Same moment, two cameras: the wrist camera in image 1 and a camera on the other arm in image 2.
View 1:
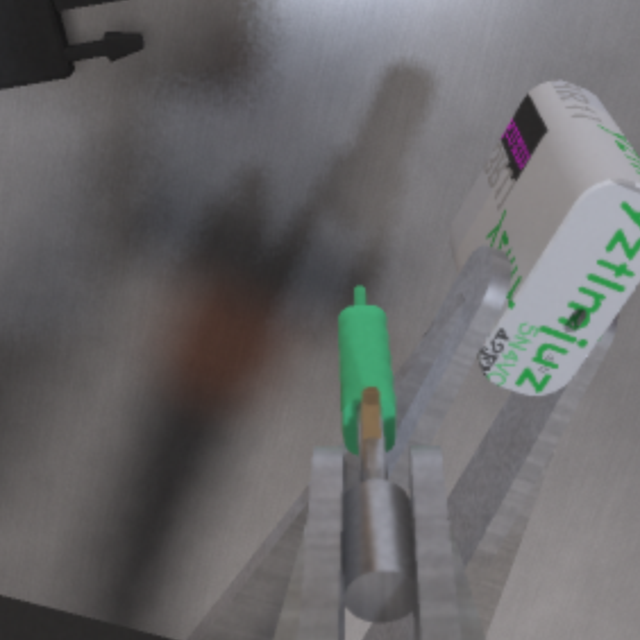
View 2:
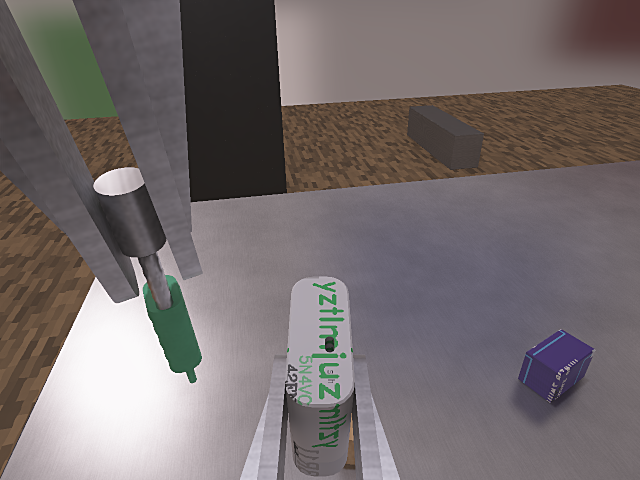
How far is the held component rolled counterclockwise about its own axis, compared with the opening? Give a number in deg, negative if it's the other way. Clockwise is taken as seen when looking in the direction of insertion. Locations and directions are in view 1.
+26

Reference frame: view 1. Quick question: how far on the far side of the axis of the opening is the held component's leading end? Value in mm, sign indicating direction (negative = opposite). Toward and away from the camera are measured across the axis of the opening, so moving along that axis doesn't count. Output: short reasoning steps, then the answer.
View 1: leading end at [359, 296], opening at [575, 320]
View 2: leading end at [191, 376], opening at [329, 344]
Let g be the gap along the axis, d the offset away from view 1's camera, and s the offset to the right in view 1
s ≈ -27.0 mm
In view 1 it looks -12.7 mm out along the axis: 0.62 g + 0.78 d + 0.13 s = -12.7
In view 2 it looks -7.2 mm out along the axis: 0.58 g - 0.61 d + 0.54 s = -7.2
Solving: g = 0.2 mm, d = -11.9 mm
Final answer: -11.9
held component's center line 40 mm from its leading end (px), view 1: [377, 533]
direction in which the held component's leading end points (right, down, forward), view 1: [-0.04, -0.47, 0.88]
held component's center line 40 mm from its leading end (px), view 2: [136, 223]
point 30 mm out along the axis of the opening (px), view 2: [332, 241]
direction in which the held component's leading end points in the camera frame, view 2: [0.00, 0.76, 0.65]
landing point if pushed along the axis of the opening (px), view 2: [192, 376]
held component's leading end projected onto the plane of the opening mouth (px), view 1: [359, 296]

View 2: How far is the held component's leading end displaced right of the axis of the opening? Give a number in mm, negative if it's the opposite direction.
-29.5

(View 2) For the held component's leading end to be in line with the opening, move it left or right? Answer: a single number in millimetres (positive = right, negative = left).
+29.5
